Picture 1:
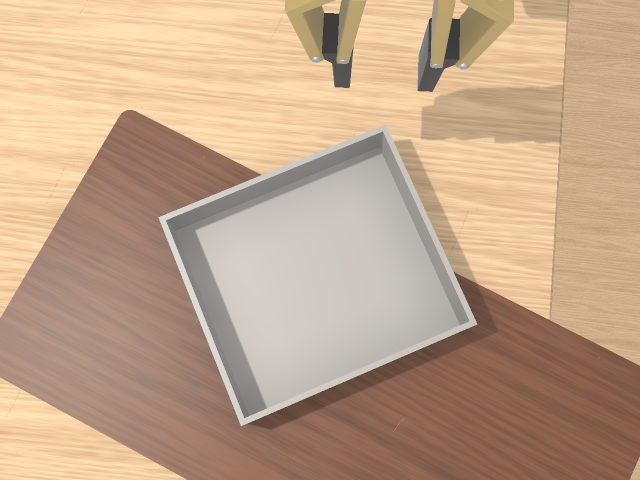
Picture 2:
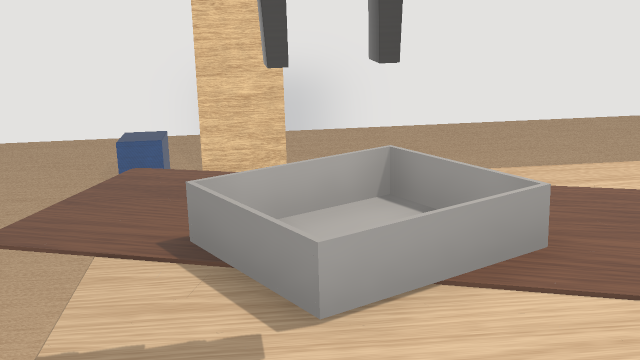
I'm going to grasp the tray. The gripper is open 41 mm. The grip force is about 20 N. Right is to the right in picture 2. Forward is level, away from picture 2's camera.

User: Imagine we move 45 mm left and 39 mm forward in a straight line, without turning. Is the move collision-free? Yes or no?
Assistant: Yes
